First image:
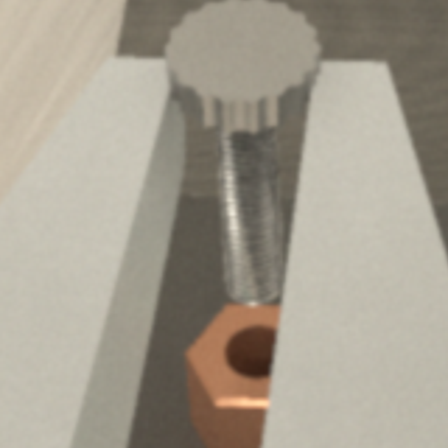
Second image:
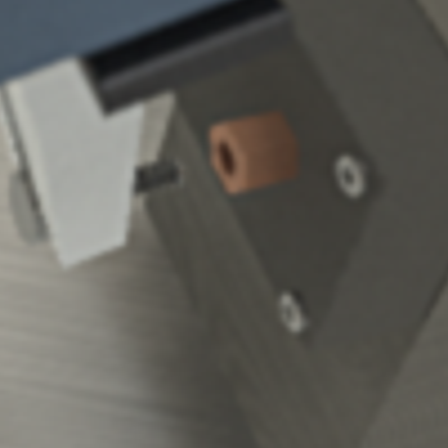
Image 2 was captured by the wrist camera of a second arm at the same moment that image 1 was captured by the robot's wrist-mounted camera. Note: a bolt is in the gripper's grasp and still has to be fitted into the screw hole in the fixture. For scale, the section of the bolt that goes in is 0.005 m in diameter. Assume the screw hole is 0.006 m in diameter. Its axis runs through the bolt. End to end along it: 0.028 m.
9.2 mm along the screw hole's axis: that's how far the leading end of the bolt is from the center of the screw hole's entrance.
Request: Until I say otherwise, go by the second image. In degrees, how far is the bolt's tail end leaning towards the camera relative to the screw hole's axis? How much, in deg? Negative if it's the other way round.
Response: 0
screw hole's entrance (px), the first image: (257, 351)
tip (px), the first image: (254, 284)
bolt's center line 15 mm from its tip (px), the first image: (248, 164)
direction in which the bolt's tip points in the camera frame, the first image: [-0.02, 0.76, 0.66]
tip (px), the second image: (176, 170)
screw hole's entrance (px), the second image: (226, 158)
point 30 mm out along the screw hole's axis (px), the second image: (62, 198)
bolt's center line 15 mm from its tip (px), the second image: (94, 191)
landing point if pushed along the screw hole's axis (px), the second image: (226, 158)
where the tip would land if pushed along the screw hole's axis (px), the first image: (257, 351)
